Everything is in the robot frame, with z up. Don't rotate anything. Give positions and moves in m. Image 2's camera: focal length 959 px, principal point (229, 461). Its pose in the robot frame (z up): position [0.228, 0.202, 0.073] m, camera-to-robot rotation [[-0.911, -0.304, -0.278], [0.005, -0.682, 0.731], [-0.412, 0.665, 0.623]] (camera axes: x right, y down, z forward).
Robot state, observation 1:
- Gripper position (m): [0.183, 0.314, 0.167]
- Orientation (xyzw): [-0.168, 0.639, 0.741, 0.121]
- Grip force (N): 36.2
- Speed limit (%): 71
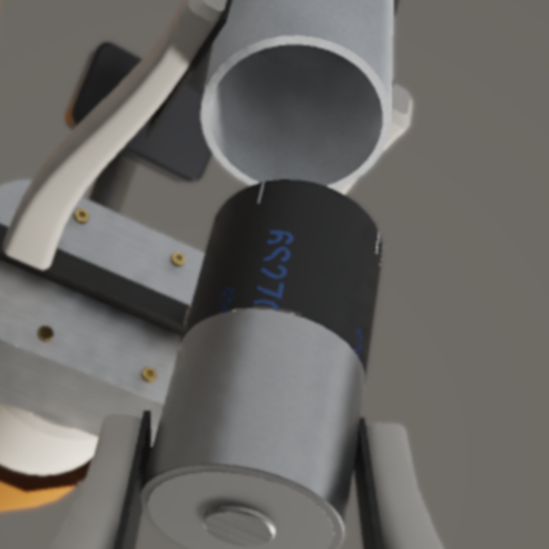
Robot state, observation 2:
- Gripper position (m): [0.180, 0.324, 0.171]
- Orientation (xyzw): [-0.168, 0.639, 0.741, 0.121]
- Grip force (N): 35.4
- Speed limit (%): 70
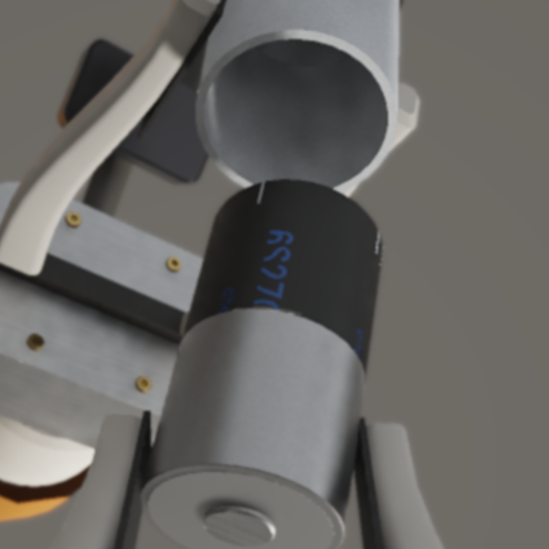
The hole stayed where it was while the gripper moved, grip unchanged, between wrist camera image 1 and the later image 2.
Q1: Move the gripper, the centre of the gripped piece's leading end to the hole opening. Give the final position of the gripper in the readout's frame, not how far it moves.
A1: [0.188, 0.337, 0.154]

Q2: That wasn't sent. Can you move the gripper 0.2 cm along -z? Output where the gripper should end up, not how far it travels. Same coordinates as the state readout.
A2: [0.180, 0.324, 0.169]
